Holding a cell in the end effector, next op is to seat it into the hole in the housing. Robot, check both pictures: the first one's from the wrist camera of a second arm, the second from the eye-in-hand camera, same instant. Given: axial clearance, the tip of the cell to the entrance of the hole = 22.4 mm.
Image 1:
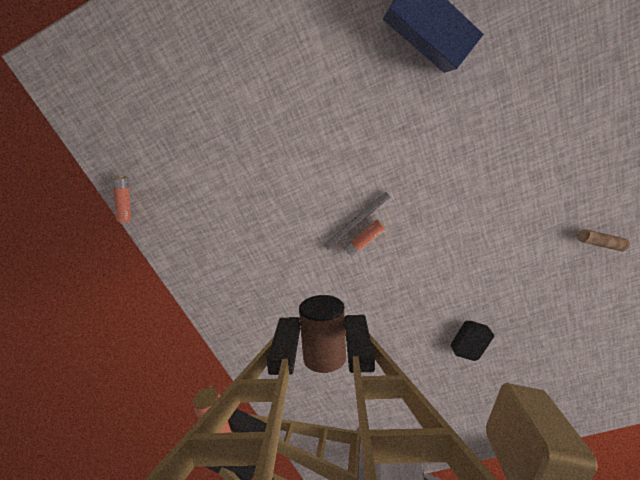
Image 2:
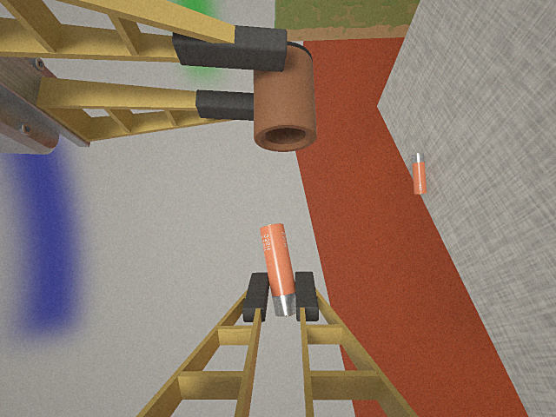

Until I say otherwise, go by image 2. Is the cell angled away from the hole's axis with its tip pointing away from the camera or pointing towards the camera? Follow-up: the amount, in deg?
0°
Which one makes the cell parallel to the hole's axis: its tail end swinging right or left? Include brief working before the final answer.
Tip at (271, 225)
50 mm back along its center line: (287, 313)
If it were straight, that would be at (273, 315)
The difference has a component of 14.7 px right
At about 1.8 px/mm, that's 14.7 / 1.8 = 8.2 mm
Its tail end leans asin(8.2 / 50) = 9° that way, so its tip points left
=> Left
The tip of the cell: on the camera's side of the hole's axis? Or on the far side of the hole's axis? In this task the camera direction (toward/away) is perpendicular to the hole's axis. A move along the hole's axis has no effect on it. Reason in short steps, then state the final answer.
Image 2: tip at (271, 225), hole at (285, 139)
Image 1: tip at (205, 397), hole at (324, 358)
Let g be the gap along the axis, d the offset away from image 2's camera, and s the offset to the right in image 2
s ≈ -7.2 mm
In image 2 it looks 49.0 mm out along the axis: 0.9 g + 0.43 d + 0.02 s = 49.0
In image 1 it looks -68.1 mm across the axis (right is positive): -0.99 d + 0.14 s = -68.1
Solving: g = 22.2 mm, d = 67.8 mm
=> Far side
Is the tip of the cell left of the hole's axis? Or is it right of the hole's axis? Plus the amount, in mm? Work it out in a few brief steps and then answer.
Tip at (271, 225), hole at (285, 139)
Gap along the axis ≈ 22.4 mm
Pushed straight in, it lands at (270, 189)
Its miss has a component of 14.8 px left
Scale that way ≈ 2.05 px/mm
Offset = 14.8 / 2.05 = 7.2 mm
=> Left, 7.2 mm
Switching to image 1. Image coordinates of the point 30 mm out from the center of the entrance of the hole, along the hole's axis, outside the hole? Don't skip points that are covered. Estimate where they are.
(327, 403)
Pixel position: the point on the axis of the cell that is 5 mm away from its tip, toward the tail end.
(207, 403)
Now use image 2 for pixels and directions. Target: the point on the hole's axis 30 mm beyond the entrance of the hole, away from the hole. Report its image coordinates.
(287, 221)
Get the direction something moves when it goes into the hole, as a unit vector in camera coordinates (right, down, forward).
[-0.02, -0.98, 0.20]
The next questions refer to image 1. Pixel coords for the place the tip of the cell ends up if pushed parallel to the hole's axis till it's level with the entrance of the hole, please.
(198, 363)
